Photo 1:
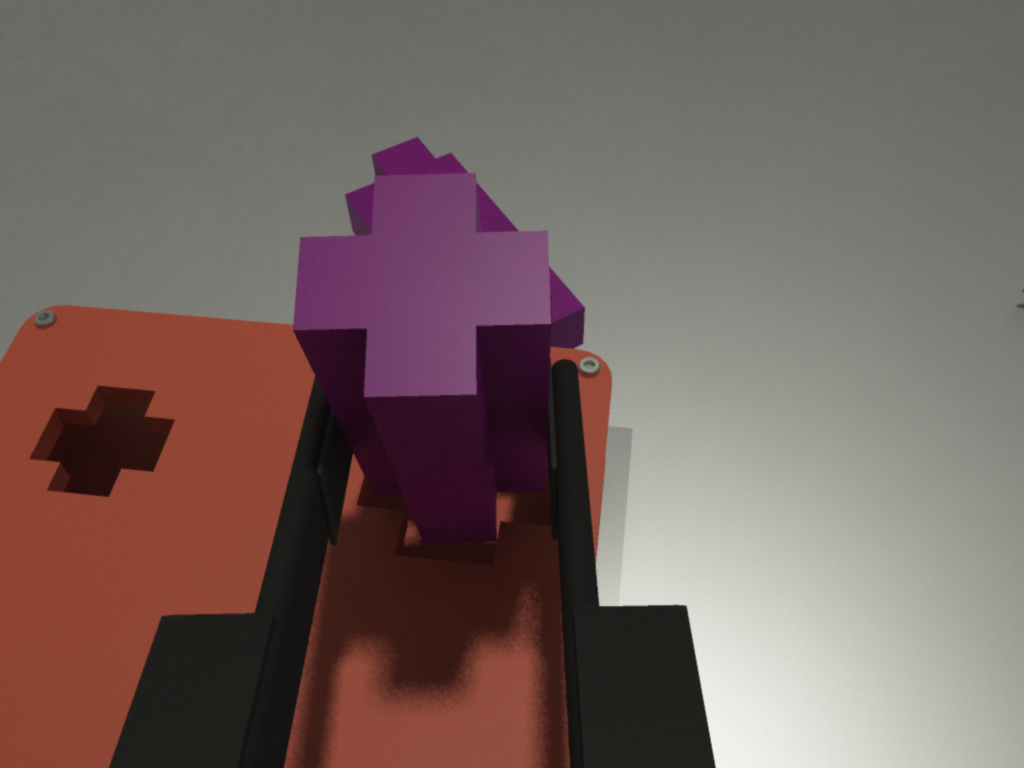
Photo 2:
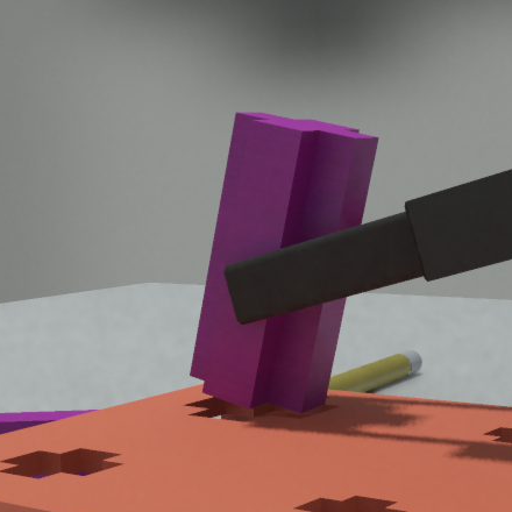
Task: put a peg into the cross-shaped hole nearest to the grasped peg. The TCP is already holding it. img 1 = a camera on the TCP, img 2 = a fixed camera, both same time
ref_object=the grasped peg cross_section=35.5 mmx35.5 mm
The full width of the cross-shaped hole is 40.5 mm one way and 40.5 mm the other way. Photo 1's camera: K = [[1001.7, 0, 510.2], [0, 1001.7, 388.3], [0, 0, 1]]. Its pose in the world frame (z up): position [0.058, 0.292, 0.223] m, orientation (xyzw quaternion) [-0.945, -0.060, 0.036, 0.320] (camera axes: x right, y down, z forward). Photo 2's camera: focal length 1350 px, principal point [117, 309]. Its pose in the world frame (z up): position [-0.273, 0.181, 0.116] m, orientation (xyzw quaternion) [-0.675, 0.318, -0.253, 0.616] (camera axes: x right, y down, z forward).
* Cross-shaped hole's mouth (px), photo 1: [460, 475]
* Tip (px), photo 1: [460, 459]
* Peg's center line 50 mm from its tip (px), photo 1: [438, 355]
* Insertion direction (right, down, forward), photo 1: [0.03, 0.61, 0.79]
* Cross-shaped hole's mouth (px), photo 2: [260, 405]
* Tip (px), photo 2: [256, 389]
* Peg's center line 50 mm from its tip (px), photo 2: [289, 215]
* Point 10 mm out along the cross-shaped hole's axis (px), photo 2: [259, 370]
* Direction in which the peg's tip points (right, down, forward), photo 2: [-0.15, 0.96, 0.24]
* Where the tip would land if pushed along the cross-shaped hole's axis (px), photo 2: [257, 405]
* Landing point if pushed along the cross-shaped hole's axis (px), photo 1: [461, 470]

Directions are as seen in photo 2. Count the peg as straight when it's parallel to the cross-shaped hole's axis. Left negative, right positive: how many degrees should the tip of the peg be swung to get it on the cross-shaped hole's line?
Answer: 12°

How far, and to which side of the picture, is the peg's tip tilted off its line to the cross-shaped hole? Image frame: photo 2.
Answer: 12° to the left

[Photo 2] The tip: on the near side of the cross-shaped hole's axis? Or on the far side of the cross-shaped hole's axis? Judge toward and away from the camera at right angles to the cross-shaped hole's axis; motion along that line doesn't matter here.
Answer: Far side

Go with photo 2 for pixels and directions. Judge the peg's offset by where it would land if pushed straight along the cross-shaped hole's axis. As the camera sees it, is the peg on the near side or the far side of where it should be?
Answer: the far side

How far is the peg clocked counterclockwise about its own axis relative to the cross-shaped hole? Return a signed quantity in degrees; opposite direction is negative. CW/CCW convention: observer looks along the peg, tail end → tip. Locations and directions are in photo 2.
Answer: 8

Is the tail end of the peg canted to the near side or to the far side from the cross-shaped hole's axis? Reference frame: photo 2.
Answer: Near side

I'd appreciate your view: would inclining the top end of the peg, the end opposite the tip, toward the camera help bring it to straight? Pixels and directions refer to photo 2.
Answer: No

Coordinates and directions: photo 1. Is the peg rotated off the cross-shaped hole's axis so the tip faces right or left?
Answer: Right

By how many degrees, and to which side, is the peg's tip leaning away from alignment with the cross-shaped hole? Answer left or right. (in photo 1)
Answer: 2 degrees, right

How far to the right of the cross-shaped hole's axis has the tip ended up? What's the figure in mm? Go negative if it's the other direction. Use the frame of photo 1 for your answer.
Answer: 0.4
